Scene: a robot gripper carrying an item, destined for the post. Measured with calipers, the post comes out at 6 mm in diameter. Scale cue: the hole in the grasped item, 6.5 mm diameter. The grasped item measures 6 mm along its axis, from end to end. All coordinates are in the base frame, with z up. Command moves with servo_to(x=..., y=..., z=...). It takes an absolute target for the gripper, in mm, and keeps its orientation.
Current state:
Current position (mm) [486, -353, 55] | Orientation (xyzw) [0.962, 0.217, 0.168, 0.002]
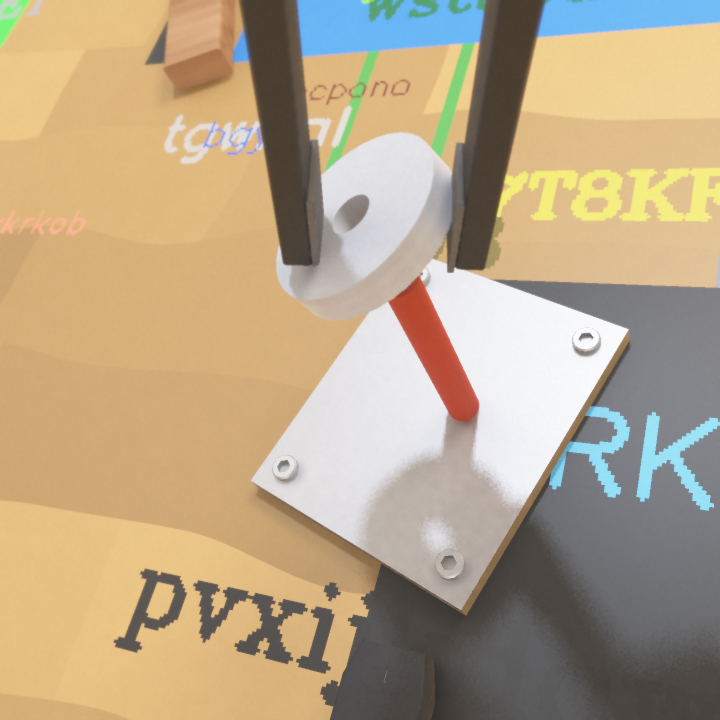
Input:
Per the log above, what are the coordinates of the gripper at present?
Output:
[486, -353, 55]
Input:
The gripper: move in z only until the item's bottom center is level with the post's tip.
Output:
servo_to(x=486, y=-353, z=45)
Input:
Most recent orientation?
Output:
[0.962, 0.217, 0.168, 0.002]
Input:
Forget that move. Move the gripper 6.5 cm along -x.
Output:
servo_to(x=421, y=-353, z=55)
